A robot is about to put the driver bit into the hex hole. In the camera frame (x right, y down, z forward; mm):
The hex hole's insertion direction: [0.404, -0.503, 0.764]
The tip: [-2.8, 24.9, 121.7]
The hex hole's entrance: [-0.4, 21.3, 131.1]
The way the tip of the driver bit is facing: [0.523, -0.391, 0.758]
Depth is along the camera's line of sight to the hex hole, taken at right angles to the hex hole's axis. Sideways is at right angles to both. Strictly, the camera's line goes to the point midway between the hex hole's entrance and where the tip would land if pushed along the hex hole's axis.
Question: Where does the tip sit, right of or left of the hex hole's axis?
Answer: Right
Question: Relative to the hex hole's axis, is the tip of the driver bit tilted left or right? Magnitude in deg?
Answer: Right, 9°
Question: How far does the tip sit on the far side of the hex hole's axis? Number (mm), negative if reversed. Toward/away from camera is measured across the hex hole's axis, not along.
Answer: -2.7
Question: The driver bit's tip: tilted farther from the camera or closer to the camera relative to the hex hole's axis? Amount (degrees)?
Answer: Farther, 2°
